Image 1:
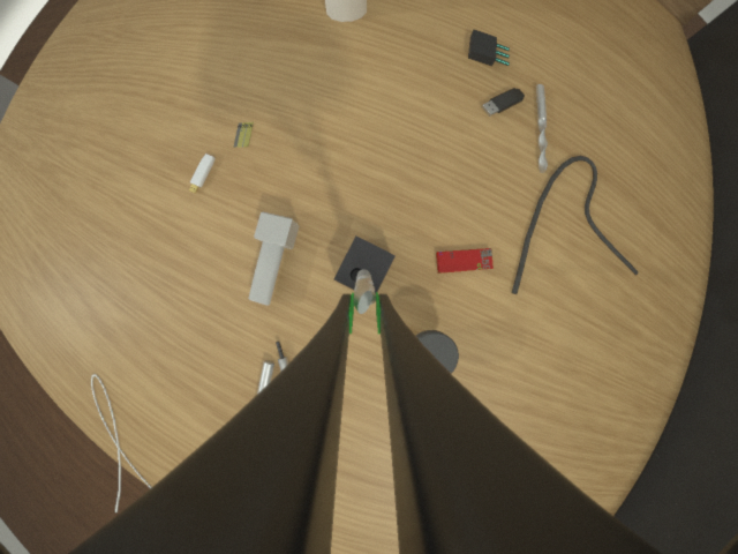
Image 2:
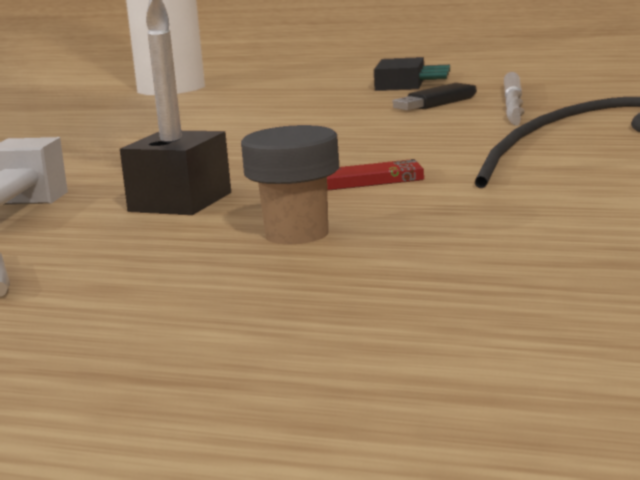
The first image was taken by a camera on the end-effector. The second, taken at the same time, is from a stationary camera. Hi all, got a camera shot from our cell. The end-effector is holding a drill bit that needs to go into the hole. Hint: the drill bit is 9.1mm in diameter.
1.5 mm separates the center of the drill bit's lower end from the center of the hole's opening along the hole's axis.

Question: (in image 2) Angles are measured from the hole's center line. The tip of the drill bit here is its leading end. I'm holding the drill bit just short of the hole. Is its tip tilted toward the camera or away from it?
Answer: Away from the camera.
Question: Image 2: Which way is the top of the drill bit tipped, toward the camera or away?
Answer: toward
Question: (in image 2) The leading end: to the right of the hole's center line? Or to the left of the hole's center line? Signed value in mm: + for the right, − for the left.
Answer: +4.7
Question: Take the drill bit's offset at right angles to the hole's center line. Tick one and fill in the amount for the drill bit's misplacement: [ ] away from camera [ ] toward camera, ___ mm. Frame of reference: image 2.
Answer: Toward camera, 1.4 mm
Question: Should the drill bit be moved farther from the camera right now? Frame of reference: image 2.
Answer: Yes
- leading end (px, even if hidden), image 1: (363, 276)
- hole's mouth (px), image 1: (356, 274)
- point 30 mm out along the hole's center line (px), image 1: (355, 272)
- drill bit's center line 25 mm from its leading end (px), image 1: (364, 279)
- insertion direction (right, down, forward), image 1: [0.00, 0.04, 1.00]
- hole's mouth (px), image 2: (160, 143)
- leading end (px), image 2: (171, 139)
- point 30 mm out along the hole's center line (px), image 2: (151, 71)
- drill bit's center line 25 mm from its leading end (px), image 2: (164, 80)
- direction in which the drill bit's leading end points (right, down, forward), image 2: [0.06, 0.91, 0.41]
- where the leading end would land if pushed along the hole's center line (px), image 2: (171, 142)
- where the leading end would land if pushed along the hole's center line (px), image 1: (363, 276)
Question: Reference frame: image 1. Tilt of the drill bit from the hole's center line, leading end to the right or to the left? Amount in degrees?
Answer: 0°
